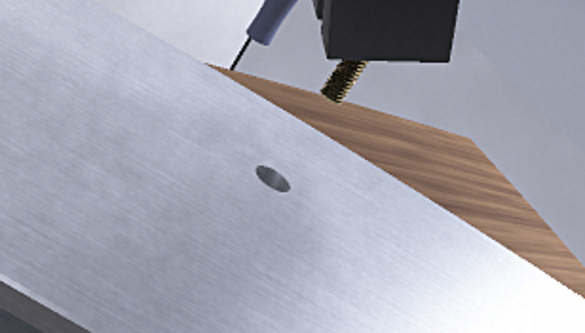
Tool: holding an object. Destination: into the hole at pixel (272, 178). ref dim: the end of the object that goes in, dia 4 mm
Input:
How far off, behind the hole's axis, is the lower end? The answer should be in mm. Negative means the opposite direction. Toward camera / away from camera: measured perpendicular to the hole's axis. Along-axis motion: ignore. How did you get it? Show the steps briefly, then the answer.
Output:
Lower end at (329,97), hole at (272,178)
Gap along the axis ≈ 7.8 mm
Pushed straight in, it lands at (303,136)
Its miss has a component of 52.3 px away from the viewer
Scale that way ≈ 2.64 px/mm
Offset = 52.3 / 2.64 = 19.8 mm
=> 19.8
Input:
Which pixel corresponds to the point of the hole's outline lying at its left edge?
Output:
(256,167)
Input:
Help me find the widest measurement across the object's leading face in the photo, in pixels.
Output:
26
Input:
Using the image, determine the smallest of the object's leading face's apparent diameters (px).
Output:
6
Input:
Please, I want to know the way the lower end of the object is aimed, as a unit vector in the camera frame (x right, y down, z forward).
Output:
[-0.52, 0.74, 0.42]
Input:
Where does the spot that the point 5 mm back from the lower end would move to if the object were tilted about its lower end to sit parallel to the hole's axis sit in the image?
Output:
(347,71)
